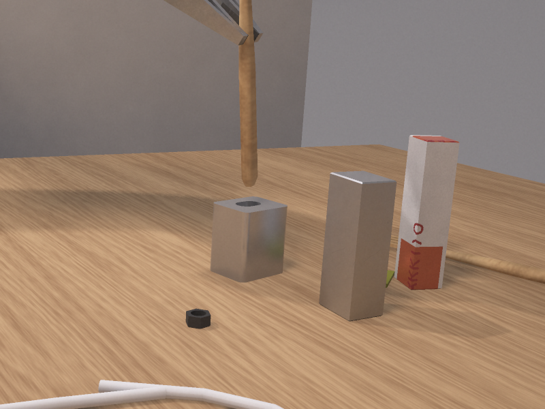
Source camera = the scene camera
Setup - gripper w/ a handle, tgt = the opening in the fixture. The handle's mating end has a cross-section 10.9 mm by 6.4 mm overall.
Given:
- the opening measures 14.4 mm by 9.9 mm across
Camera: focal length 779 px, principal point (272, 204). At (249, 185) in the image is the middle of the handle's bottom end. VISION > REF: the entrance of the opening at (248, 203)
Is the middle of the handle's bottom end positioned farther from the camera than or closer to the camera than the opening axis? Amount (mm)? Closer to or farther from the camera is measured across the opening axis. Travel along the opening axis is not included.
Can't tell exactly from this view: somewhere between 6 mm closer and 5 mm farther. I'd look again from closer, or from another side.

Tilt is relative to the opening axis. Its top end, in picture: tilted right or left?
left

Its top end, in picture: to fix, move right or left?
right

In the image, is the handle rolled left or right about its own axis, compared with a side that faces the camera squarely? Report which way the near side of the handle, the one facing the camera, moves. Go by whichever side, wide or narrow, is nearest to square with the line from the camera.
Left

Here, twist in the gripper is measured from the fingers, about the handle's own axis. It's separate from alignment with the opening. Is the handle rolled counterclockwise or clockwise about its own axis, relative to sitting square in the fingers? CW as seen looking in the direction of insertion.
Counterclockwise

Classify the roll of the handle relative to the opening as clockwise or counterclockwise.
Counterclockwise

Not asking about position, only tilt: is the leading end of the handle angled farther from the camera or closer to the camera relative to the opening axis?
Farther

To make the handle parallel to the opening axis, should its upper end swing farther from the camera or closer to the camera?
Farther
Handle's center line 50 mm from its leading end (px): (247, 86)
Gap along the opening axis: 10 mm
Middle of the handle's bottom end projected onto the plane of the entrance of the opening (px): (248, 205)
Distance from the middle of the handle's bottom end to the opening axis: 3 mm
